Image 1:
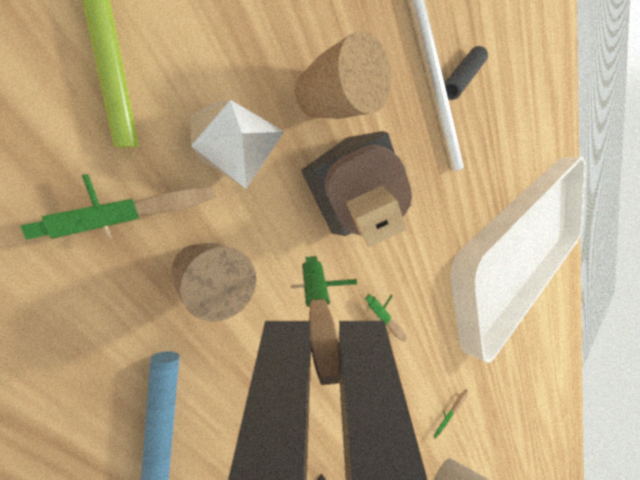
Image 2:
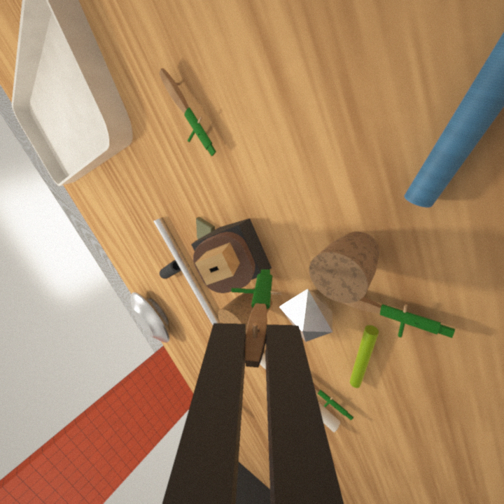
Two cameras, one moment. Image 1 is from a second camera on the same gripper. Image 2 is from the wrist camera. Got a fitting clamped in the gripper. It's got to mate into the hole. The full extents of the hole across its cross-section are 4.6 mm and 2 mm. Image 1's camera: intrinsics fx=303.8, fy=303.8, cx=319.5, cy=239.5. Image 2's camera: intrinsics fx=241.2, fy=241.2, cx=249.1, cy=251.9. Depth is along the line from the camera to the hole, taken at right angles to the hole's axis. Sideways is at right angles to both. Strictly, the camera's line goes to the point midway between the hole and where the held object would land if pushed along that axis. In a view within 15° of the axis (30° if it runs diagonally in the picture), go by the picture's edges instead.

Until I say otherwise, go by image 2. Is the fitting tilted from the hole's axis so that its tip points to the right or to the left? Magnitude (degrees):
3° left
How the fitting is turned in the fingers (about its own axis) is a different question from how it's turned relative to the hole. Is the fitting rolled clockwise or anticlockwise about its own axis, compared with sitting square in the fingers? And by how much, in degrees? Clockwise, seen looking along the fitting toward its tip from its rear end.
1° anticlockwise
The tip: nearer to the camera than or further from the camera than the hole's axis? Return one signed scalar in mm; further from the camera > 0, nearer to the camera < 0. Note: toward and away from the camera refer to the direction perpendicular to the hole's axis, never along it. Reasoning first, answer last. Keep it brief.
Image 2: tip at [265, 270], hole at [213, 269]
Image 1: tip at [311, 258], hole at [382, 224]
Let g be the gap along the axis, d the offset away from image 2's camera, and s the offset to the right in image 2
s ≈ 22.6 mm
In image 2 it looks -13.0 mm out along the axis: 0.5 g + 0.85 d - 0.16 s = -13.0
In image 1 it looks -5.1 mm out along the axis: 0.51 g - 0.39 d - 0.77 s = -5.1
Solving: g = 10.8 mm, d = -17.4 mm
Answer: -17.4
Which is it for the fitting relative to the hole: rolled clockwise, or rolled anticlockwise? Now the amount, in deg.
23° clockwise
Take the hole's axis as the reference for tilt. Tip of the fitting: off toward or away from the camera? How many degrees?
Toward, 3°
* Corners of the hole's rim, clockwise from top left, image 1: [375, 224], [386, 219], [388, 224], [377, 229]
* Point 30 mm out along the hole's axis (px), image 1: [414, 266]
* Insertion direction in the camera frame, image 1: [-0.13, -0.45, 0.88]
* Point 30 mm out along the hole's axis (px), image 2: [191, 299]
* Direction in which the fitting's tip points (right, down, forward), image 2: [0.13, -0.40, 0.91]
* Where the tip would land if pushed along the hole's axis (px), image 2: [267, 261]
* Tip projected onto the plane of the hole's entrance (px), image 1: [308, 243]
